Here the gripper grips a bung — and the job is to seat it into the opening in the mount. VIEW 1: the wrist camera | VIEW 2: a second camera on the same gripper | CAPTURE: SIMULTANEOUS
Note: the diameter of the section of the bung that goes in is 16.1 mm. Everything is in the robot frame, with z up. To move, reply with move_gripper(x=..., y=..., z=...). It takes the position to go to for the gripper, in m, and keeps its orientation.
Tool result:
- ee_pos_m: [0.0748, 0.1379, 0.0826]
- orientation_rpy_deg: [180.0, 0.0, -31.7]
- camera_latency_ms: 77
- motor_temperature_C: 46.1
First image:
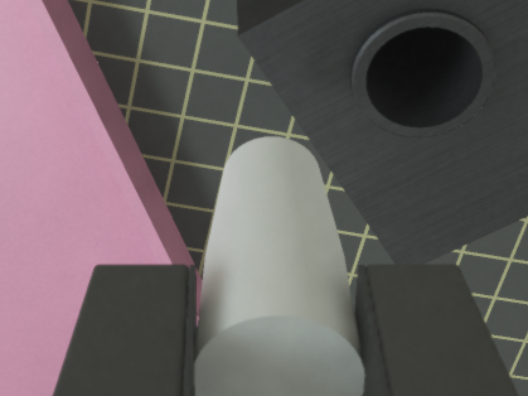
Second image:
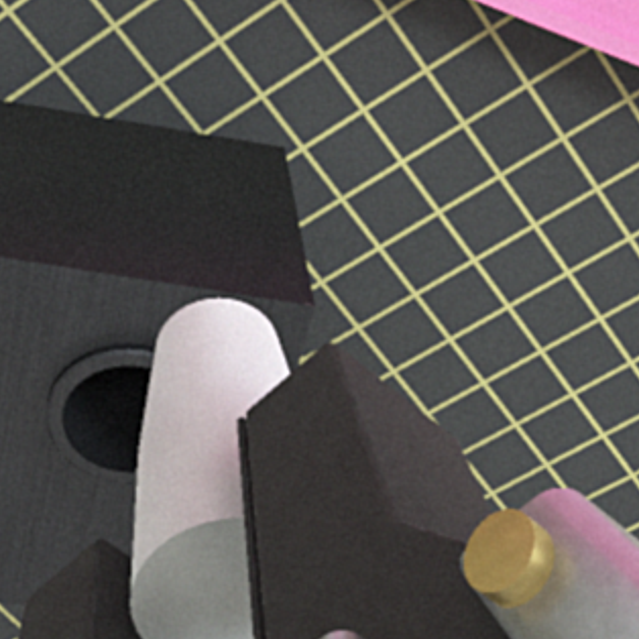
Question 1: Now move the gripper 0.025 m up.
move_gripper(x=0.0748, y=0.1379, z=0.1076)
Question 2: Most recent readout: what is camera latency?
77 ms
